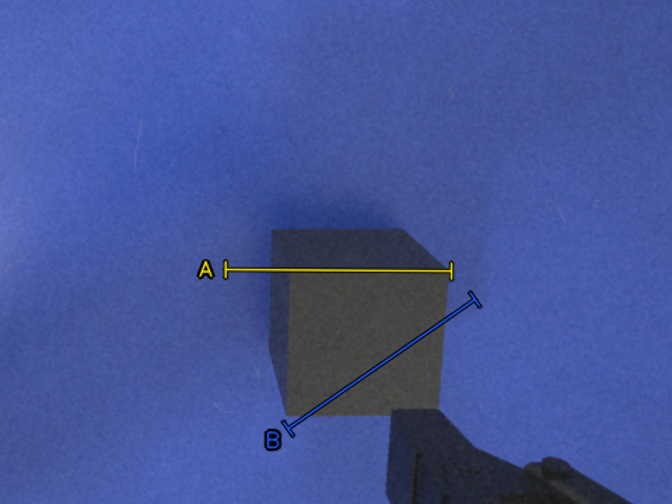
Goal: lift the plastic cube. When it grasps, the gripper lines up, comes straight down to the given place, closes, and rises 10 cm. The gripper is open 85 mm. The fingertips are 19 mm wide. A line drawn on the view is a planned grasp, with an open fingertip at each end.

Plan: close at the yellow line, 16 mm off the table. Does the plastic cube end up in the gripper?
Yes.
